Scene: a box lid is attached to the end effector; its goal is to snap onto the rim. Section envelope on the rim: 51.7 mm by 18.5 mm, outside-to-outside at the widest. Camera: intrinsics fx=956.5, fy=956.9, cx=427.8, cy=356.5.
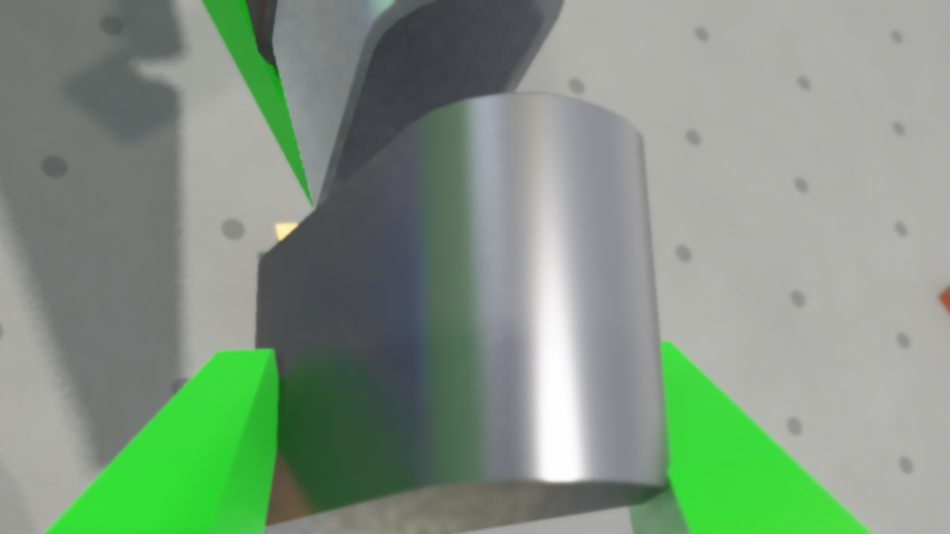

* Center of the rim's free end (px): (420, 126)
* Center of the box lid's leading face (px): (425, 220)
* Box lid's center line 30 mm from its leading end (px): (430, 488)
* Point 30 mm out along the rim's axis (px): (498, 395)
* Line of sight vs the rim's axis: 64.6°
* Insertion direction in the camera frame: [-0.26, -0.94, 0.21]
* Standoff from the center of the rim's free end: 7.6 mm
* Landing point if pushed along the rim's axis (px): (408, 159)

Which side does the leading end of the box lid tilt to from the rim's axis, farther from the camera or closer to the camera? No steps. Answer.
Farther

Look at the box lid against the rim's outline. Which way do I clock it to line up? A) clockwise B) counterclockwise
B

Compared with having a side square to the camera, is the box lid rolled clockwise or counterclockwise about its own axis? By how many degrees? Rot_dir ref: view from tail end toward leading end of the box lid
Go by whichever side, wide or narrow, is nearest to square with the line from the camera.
Clockwise, 30.7°

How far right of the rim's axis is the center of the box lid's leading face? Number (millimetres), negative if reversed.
-2.3

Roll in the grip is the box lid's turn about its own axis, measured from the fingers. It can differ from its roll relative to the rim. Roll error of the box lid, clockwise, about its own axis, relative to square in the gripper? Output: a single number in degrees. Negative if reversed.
31.7

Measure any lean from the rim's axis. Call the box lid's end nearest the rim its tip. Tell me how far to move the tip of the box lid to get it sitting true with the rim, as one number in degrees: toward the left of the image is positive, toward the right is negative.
13.7°

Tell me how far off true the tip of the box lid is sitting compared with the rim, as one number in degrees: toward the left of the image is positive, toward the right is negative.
-13.7°

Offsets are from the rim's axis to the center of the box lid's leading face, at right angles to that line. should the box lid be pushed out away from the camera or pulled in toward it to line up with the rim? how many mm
pulled in toward the camera, 7.2 mm

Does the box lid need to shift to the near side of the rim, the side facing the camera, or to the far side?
near
